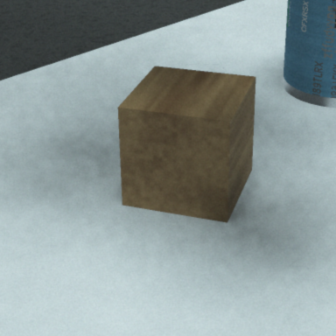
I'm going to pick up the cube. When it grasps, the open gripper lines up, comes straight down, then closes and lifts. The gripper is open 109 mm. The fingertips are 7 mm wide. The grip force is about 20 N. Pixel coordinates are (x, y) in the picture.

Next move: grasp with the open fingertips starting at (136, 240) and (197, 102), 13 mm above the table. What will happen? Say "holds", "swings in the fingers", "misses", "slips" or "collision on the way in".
holds
